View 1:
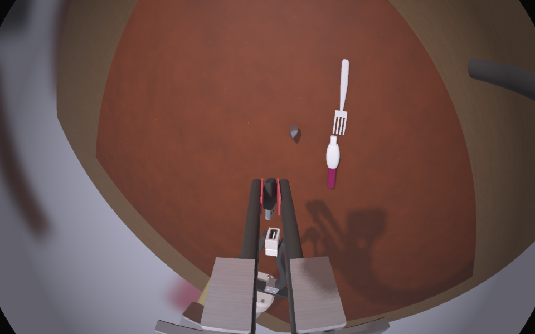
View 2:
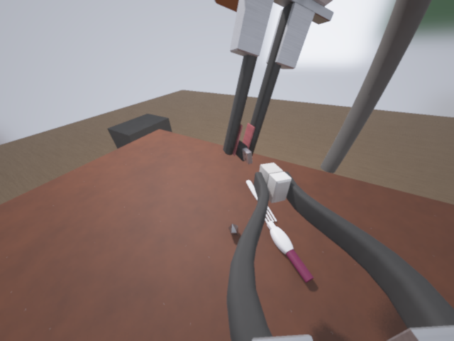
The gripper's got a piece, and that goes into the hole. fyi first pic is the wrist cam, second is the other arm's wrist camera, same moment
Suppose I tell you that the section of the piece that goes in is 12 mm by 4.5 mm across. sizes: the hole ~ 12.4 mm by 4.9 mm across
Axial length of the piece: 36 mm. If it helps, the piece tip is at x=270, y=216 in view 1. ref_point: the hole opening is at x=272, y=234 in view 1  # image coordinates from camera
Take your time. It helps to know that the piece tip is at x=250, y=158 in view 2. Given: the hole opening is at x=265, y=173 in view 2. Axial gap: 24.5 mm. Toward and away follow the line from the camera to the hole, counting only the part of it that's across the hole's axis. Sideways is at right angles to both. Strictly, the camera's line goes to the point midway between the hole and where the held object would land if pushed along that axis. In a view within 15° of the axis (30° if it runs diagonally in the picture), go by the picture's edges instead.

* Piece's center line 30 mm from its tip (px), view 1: x=270, y=187
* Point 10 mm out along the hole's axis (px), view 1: x=273, y=226
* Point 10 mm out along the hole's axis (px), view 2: x=259, y=167
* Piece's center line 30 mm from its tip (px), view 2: x=238, y=147
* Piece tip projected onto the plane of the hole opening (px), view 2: x=262, y=172
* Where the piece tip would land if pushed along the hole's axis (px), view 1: x=270, y=235
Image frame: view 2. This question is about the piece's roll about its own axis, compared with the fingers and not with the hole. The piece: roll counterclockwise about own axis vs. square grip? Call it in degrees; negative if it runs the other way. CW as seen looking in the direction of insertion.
-22
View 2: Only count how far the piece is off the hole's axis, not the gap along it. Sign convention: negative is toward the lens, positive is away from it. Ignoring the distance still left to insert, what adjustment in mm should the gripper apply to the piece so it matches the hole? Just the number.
3
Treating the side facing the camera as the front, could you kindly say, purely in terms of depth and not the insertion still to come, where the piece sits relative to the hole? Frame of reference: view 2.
In front of it
